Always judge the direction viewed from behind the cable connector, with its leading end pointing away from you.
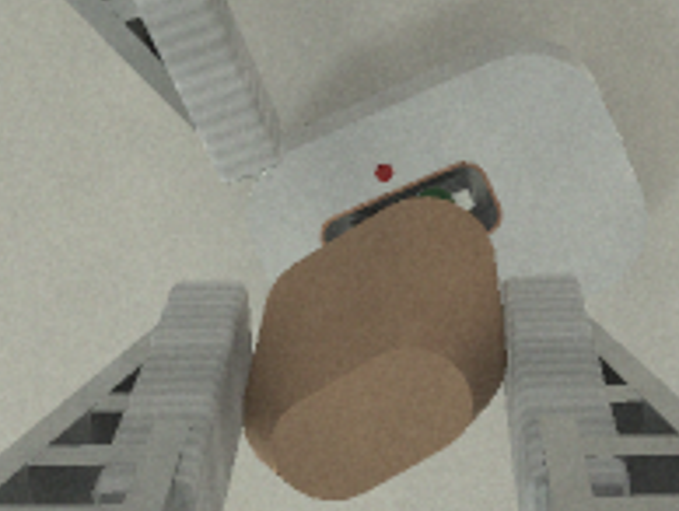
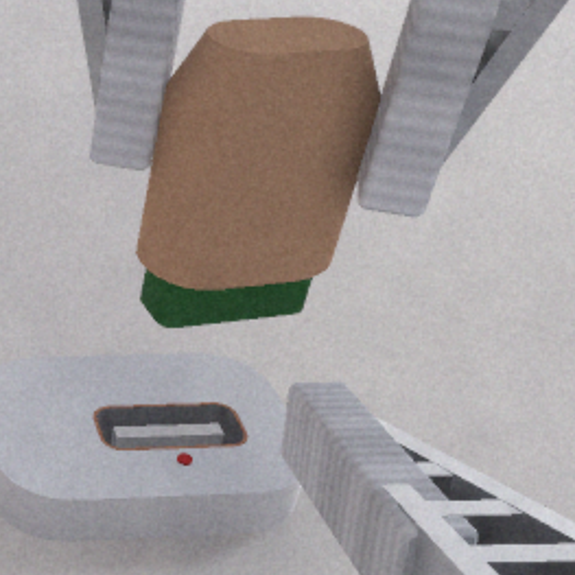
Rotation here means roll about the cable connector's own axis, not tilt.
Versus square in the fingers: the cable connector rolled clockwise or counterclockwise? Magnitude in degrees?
31.7 degrees counterclockwise

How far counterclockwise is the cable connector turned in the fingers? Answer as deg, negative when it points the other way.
31.7

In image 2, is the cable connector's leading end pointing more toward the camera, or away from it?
away
